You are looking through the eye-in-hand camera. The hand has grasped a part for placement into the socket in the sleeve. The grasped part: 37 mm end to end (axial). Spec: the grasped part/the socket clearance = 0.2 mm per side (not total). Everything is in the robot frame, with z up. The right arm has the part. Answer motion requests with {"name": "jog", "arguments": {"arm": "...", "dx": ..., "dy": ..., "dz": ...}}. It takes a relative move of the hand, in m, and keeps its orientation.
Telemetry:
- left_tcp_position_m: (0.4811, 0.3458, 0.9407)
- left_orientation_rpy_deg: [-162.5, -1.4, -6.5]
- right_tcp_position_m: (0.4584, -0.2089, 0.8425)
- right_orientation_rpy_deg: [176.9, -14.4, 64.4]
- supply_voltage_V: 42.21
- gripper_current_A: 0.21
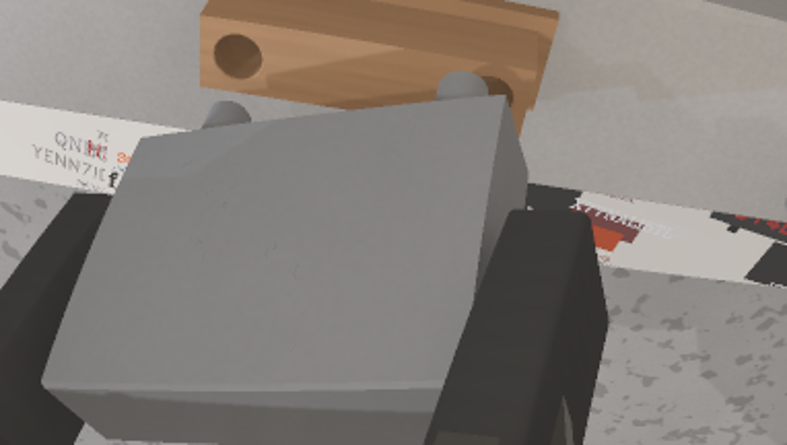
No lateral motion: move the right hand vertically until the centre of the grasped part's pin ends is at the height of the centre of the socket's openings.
{"name": "jog", "arguments": {"arm": "right", "dx": 0.0000, "dy": 0.0000, "dz": -0.0021}}
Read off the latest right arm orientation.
[176.9, -14.4, 64.4]
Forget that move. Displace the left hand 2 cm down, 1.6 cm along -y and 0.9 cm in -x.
{"name": "jog", "arguments": {"arm": "left", "dx": -0.0090, "dy": -0.0160, "dz": -0.0200}}
